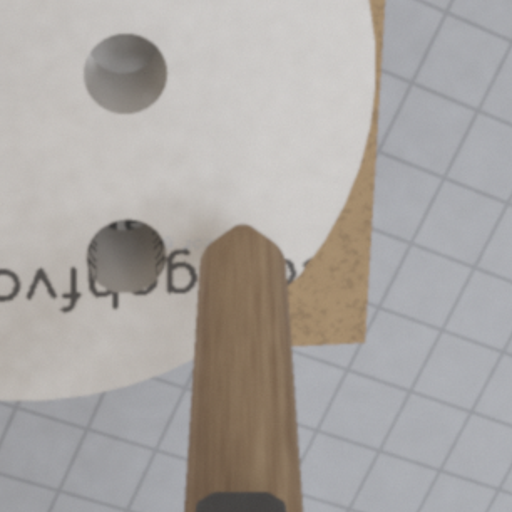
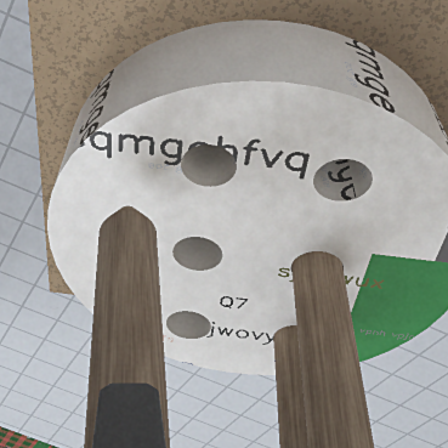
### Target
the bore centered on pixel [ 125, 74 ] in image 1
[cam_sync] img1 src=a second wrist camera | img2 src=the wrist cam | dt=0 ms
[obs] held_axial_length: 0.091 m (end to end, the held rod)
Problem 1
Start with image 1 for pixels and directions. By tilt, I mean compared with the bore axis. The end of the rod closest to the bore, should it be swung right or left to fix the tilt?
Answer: It should be swung left.
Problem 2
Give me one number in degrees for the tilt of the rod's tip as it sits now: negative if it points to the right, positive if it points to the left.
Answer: -10°
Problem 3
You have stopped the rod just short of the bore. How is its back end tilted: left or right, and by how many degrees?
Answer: Left, 10°
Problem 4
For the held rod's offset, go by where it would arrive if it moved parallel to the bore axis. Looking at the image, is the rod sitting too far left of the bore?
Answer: No
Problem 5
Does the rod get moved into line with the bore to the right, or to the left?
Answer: left
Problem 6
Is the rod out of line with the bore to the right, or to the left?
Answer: right
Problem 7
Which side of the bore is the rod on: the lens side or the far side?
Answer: the far side
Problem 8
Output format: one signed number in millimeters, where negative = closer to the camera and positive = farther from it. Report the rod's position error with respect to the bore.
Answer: 30.0
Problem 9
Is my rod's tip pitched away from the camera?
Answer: No.
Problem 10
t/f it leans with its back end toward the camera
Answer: false
